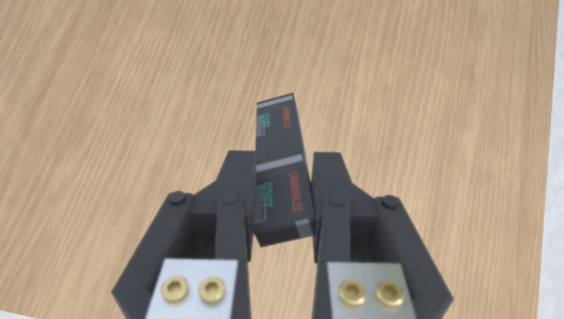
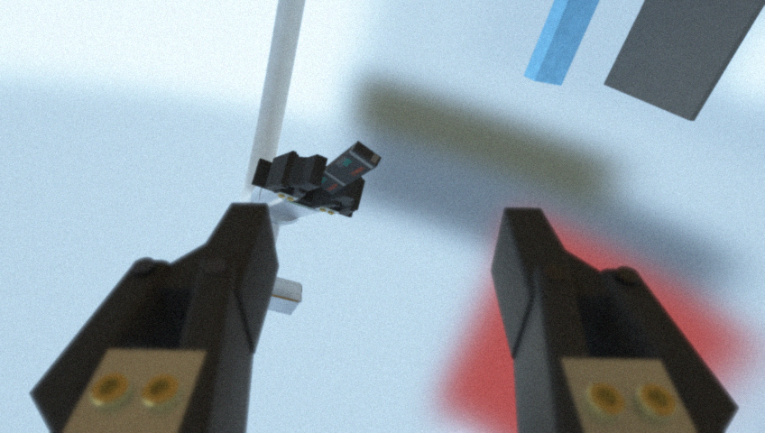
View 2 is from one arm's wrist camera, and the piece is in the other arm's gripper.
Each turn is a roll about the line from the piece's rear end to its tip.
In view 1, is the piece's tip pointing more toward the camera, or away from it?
away
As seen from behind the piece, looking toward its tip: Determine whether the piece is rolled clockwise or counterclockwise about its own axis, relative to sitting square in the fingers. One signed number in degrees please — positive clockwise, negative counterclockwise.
-16
